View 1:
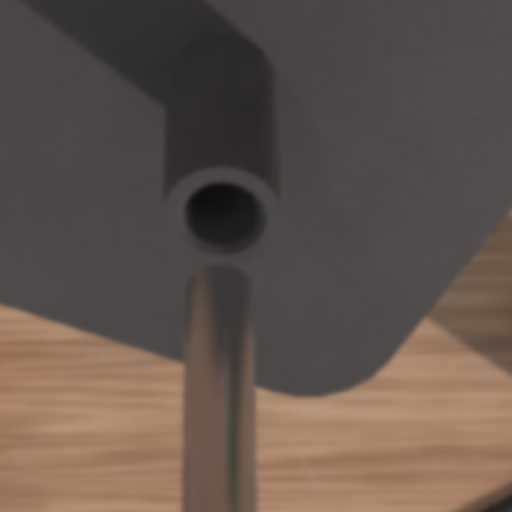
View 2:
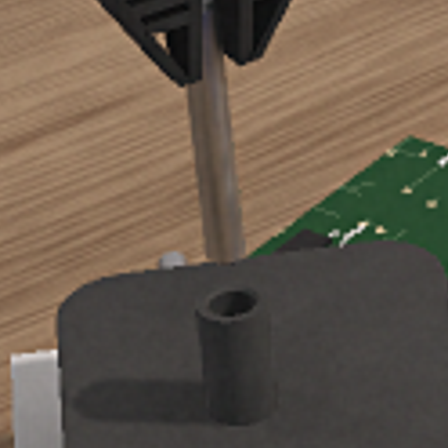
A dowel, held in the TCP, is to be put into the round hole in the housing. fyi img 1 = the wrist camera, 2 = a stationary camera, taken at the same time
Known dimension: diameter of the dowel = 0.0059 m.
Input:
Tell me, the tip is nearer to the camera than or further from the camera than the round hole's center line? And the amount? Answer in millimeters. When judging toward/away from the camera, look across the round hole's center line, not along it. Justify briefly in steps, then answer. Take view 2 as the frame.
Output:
View 2: tip at (226, 256), round hole at (231, 300)
View 1: tip at (219, 285), round hole at (221, 219)
Let g be the gap along the axis, d the offset away from view 2's camera, and s the offset to the right in view 2
s ≈ 0.0 mm
In view 2 it looks 6.3 mm out along the axis: 0.84 g + 0.55 d = 6.3
In view 1 it looks 5.3 mm out along the axis: 0.64 g - 0.69 d + 0.33 s = 5.3
Solving: g = 7.8 mm, d = -0.5 mm
So: 0.5 mm nearer

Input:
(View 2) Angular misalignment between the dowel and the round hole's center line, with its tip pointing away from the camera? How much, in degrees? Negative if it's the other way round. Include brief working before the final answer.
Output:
Tip at (226, 256)
30 mm back along its center line: (205, 74)
If it were straight, that would be at (205, 74)
The difference has a component of 0.1 px further from the camera
At about 3.49 px/mm, that's 0.1 / 3.49 = 0.0 mm
Its tail end leans asin(0.0 / 30) = 0° that way
So: 0
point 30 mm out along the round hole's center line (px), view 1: (222, 487)
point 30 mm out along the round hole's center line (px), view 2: (210, 121)
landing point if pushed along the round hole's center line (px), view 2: (231, 302)
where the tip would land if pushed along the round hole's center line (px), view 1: (219, 222)

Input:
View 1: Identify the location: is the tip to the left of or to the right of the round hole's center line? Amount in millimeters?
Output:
0.2 mm left
